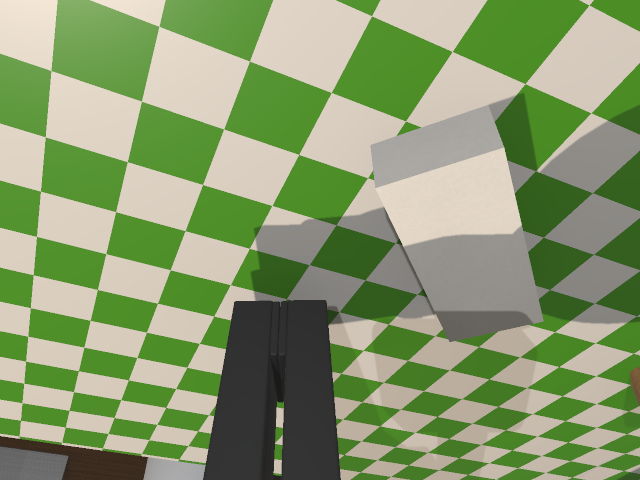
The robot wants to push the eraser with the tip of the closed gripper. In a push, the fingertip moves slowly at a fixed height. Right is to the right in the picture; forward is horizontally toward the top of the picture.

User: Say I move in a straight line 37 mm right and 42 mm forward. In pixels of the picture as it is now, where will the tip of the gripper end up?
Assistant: (461, 207)

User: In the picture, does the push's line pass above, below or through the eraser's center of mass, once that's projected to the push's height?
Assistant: Above it

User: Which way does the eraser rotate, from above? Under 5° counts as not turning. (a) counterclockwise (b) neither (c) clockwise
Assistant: c
